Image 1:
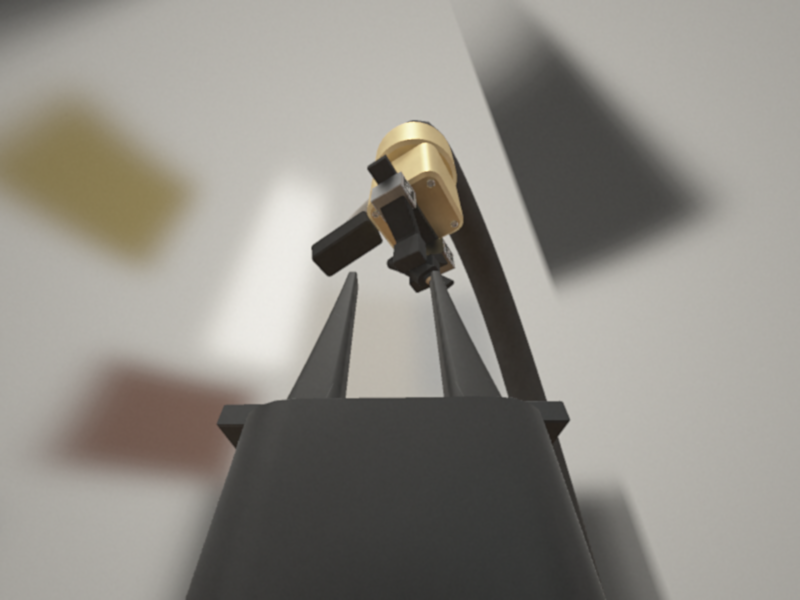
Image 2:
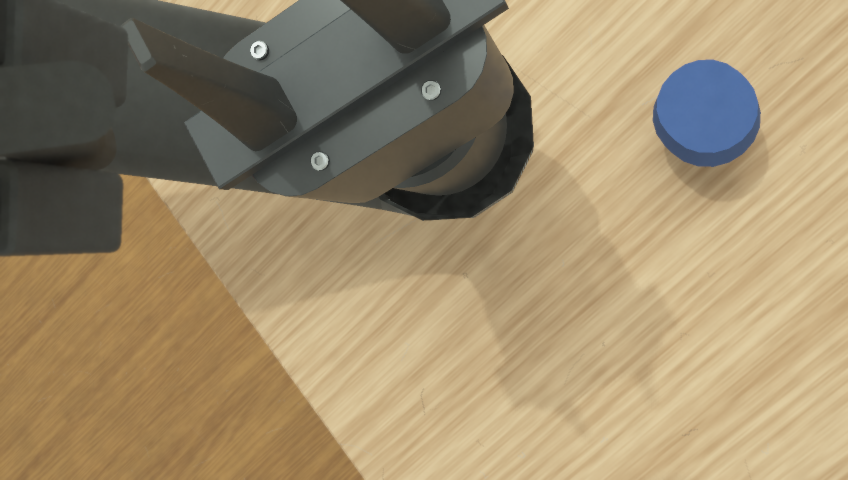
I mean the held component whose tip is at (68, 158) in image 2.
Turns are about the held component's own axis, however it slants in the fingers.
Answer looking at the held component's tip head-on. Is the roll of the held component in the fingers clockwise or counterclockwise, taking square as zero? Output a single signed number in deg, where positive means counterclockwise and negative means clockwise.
-13
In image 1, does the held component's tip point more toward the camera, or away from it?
toward
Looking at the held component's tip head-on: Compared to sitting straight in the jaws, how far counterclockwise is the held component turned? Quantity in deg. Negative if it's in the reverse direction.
-13
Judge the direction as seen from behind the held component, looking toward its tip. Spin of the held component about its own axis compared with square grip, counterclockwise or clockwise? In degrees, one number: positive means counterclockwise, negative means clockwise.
13
